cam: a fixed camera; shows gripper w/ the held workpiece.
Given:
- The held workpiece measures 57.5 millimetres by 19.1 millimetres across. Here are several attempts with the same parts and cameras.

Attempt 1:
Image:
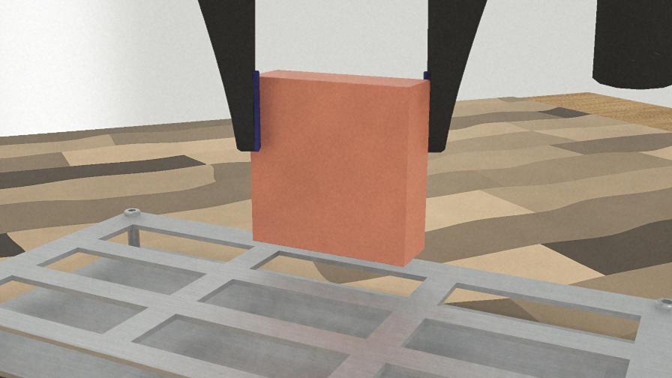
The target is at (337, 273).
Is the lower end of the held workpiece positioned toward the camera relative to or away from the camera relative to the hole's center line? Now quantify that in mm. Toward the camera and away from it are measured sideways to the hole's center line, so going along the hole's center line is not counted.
0 mm
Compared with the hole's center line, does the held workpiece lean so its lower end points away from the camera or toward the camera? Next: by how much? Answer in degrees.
0 degrees
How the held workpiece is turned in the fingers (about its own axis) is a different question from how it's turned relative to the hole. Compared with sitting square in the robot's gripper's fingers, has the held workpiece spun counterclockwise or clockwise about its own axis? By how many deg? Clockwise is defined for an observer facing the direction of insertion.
clockwise, 26 degrees
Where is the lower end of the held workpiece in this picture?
(337, 244)
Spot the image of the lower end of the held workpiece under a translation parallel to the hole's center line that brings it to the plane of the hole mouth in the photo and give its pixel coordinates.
(337, 272)

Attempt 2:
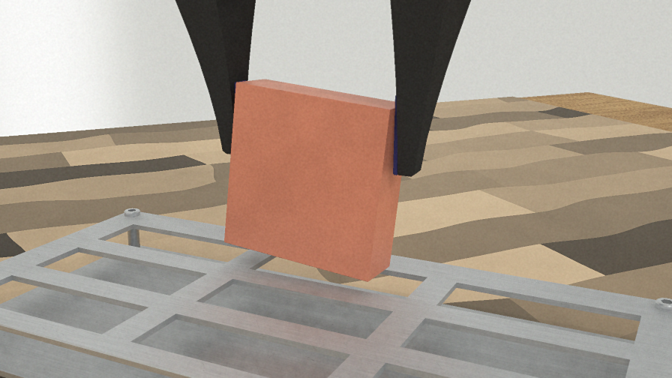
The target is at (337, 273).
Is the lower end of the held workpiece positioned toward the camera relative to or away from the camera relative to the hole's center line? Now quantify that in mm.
away, 6 mm
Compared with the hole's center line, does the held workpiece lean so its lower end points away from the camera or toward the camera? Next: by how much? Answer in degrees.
toward, 1 degree
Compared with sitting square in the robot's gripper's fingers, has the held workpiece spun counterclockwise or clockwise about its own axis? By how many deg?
0 degrees
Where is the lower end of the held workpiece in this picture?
(305, 254)
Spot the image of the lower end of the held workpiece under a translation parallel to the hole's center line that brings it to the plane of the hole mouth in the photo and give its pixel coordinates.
(305, 266)

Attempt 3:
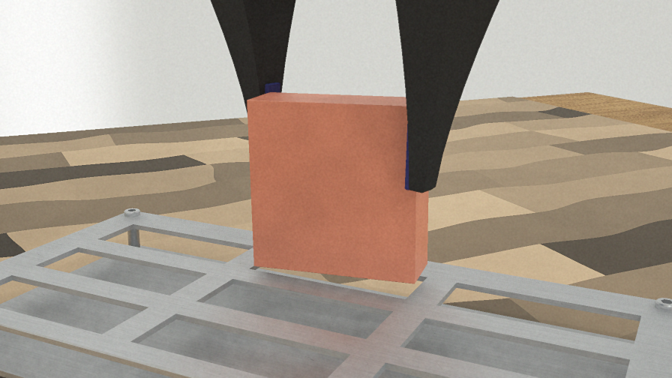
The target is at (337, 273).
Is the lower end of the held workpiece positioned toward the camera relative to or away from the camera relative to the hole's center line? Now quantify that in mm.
toward, 2 mm
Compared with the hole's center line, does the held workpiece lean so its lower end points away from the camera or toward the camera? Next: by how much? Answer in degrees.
toward, 1 degree
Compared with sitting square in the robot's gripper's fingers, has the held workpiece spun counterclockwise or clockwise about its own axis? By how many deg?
counterclockwise, 22 degrees
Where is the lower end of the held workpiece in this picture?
(340, 265)
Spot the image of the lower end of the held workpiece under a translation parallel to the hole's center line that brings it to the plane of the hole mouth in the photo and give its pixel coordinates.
(340, 275)

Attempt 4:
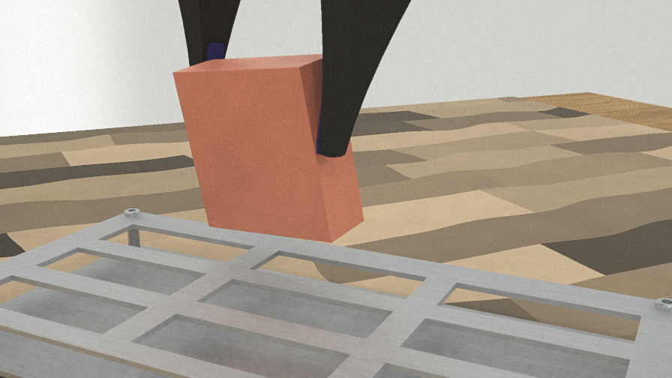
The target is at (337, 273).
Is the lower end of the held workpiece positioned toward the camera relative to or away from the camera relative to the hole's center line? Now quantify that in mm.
away, 8 mm
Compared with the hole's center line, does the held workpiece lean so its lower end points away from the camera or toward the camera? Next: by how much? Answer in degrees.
away, 3 degrees
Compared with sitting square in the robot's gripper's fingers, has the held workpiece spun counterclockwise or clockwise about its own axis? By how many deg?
counterclockwise, 11 degrees
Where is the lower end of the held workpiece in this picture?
(283, 224)
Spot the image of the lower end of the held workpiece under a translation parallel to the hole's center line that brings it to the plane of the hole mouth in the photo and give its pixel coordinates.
(284, 265)
